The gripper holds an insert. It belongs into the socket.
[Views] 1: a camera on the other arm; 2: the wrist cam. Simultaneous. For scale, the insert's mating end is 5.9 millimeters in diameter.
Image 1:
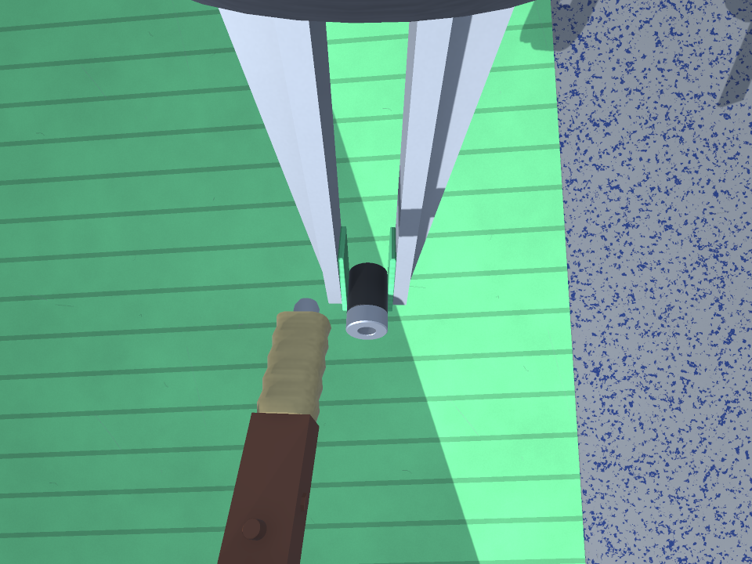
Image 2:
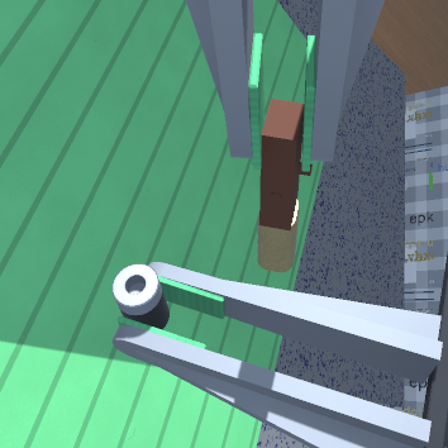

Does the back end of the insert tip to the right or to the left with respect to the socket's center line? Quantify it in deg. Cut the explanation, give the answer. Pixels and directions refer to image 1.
3° left
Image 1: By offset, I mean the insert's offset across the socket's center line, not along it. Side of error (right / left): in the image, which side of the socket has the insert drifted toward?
Left
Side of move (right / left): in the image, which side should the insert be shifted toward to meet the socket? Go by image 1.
Right
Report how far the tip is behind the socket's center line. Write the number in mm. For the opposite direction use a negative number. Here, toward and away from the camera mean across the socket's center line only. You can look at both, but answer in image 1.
-40
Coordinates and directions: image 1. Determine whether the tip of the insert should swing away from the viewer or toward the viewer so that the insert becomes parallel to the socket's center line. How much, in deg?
1° toward
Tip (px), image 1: [307, 302]
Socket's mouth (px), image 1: [366, 331]
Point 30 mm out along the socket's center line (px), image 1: [364, 421]
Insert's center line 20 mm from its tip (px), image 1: [293, 384]
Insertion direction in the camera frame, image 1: [0.02, -0.84, 0.54]
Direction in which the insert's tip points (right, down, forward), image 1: [0.07, -0.82, 0.56]
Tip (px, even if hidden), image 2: [276, 262]
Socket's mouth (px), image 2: [135, 284]
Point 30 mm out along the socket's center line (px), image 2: [115, 235]
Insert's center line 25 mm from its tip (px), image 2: [278, 214]
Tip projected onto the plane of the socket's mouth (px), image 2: [277, 282]
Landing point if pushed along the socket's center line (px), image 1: [313, 258]
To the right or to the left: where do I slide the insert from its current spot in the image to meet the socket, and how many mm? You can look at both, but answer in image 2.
To the left, 42 mm
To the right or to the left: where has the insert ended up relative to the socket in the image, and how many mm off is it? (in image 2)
To the right, 42 mm
